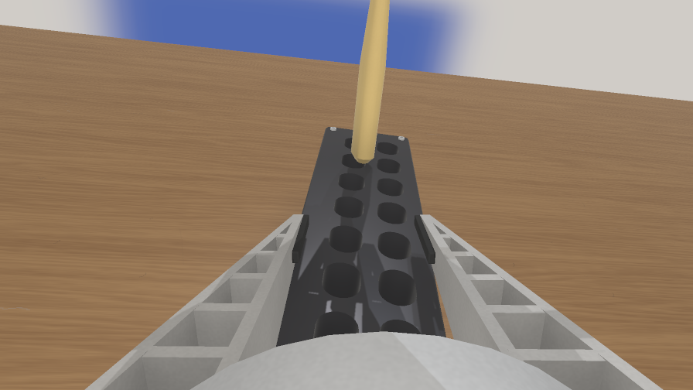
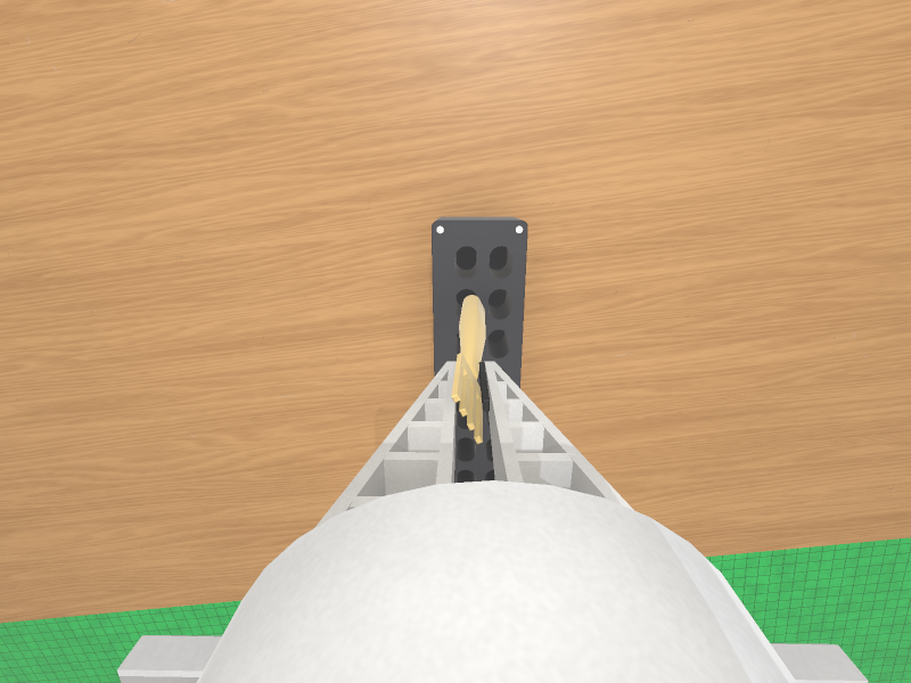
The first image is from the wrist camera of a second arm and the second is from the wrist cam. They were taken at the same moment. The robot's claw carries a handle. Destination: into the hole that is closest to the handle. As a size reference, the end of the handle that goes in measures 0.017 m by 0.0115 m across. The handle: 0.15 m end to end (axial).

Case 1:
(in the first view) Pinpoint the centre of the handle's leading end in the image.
[361, 159]

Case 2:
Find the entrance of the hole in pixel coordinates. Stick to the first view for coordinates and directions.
[353, 160]

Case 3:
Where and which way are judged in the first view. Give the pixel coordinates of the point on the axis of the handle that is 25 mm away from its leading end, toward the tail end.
[366, 120]

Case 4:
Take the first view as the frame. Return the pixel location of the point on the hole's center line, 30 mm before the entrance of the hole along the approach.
[360, 113]

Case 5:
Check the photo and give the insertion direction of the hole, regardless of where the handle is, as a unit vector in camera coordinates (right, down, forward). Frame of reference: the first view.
[-0.12, 0.86, 0.49]

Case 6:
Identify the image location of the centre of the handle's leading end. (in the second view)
[473, 306]

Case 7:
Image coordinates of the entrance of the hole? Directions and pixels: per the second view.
[466, 304]

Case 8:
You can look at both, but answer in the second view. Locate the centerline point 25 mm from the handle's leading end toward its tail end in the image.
[473, 316]

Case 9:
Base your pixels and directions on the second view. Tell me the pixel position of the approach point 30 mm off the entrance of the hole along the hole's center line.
[467, 316]

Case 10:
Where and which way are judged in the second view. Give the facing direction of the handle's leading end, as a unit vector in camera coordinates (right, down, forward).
[0.05, -0.31, 0.95]

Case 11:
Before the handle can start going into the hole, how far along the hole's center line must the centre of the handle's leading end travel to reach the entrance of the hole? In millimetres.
1.7 mm

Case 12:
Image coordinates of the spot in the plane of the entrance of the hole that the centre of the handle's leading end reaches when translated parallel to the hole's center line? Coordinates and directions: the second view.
[473, 305]

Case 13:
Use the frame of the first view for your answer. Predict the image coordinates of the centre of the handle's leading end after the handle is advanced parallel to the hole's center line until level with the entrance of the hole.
[361, 162]

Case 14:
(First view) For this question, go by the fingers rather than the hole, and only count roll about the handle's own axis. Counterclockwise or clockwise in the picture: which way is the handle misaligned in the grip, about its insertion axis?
counterclockwise

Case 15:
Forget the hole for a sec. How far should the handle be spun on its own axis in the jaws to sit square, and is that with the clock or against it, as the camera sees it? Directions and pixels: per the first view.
26 degrees with the clock

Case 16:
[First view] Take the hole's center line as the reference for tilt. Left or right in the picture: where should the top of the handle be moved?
Right

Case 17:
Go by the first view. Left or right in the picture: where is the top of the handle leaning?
Left

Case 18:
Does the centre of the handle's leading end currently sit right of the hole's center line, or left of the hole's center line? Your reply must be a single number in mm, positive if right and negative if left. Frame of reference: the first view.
4.7

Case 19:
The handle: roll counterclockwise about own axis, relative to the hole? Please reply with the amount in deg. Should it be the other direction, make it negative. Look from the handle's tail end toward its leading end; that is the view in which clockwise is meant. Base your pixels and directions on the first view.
26

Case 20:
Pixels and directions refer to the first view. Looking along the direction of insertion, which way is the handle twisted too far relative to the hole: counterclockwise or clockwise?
counterclockwise

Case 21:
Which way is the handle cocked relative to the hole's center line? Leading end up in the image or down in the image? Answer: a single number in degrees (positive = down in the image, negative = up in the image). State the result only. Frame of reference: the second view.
0
